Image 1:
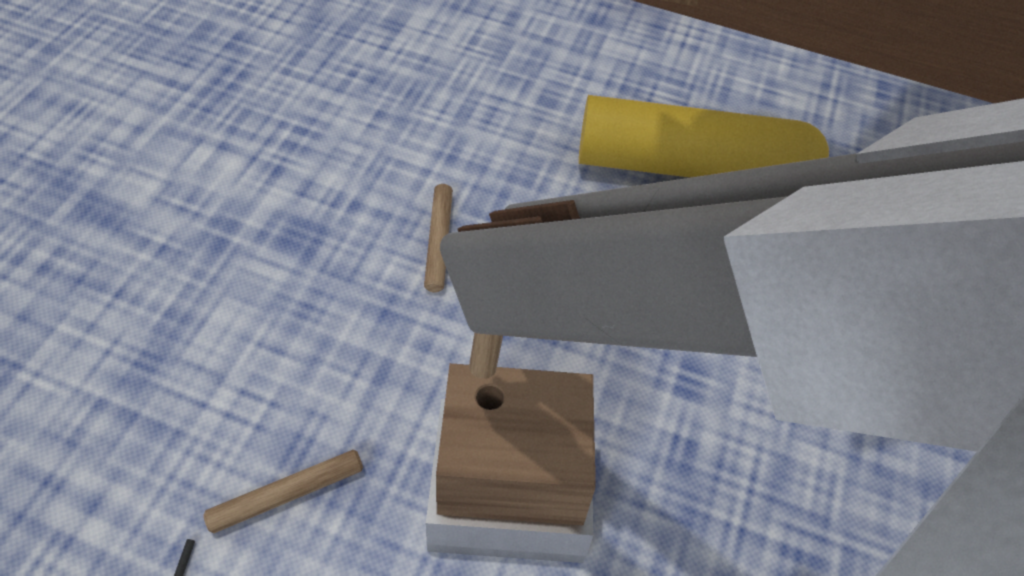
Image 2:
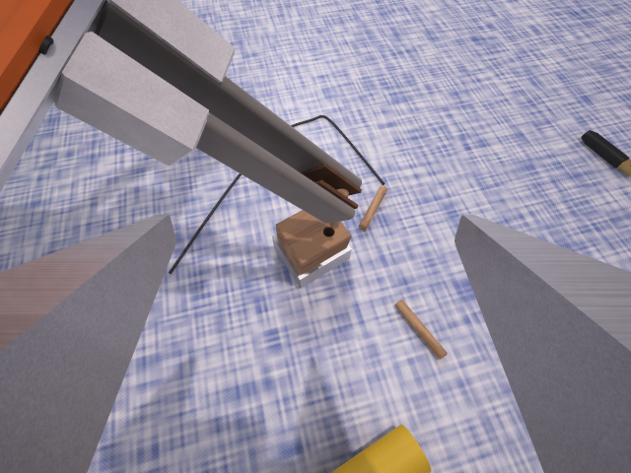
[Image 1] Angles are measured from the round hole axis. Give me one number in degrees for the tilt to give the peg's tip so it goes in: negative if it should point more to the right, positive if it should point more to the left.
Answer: -4°

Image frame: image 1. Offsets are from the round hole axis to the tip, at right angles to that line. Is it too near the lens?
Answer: No

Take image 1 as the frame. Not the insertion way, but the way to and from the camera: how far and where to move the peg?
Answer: 0.8 mm closer to the camera

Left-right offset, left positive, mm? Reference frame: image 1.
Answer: 2.4 mm

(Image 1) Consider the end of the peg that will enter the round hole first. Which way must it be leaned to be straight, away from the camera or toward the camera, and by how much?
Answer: Away from the camera, 4°

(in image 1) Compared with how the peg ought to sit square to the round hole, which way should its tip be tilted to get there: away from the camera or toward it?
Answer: Away from the camera

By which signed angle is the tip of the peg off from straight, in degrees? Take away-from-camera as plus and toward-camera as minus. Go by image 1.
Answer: -4°
